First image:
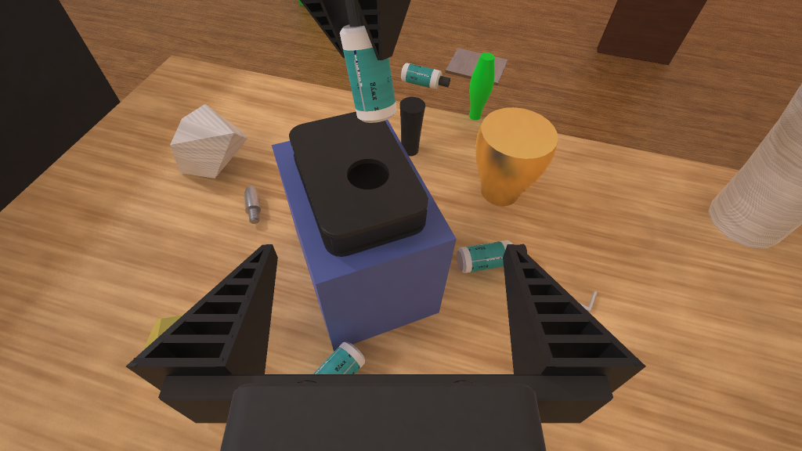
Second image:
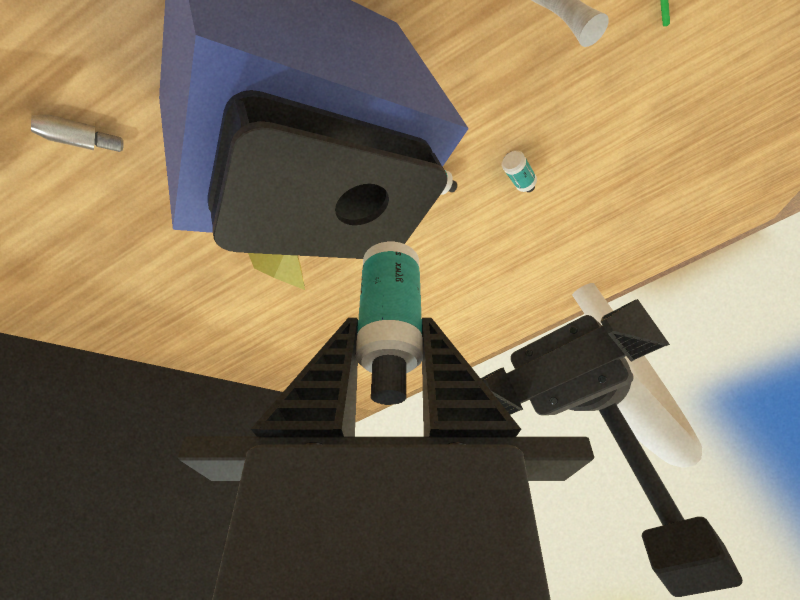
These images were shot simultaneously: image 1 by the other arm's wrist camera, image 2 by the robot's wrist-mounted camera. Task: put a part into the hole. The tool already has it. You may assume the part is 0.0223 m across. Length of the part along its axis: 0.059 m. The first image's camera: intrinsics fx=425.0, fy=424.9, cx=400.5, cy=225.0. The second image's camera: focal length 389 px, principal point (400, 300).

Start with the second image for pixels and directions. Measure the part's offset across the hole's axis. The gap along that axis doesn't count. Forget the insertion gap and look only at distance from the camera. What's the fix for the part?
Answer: Move it away from the camera.

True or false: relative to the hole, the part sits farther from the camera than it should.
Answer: False

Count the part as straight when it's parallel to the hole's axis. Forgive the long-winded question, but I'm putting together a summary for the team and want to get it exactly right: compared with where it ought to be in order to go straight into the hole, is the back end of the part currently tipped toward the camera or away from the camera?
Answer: Toward

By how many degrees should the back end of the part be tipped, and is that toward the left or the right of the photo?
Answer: 17°, toward the right.

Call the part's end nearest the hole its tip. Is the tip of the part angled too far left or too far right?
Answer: Too far right

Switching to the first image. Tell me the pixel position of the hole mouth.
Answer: (368, 173)

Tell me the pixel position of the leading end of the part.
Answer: (377, 116)

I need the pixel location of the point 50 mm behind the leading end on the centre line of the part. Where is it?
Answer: (359, 18)

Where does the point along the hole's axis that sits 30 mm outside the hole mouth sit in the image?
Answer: (366, 136)

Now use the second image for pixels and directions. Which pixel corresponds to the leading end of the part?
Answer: (391, 258)

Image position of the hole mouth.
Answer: (362, 205)

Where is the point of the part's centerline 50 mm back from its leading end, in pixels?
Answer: (389, 370)

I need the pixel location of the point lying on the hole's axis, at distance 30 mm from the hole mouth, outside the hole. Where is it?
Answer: (383, 254)

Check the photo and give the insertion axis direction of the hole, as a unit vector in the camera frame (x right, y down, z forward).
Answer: [-0.34, -0.82, 0.45]

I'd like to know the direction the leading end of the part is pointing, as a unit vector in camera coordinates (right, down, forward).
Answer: [0.00, -0.79, 0.61]

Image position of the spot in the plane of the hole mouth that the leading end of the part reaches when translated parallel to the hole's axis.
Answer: (362, 190)

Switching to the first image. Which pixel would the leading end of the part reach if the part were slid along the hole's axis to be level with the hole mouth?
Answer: (378, 166)

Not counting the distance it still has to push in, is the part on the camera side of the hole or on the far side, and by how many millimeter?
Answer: On the far side, 6 mm.
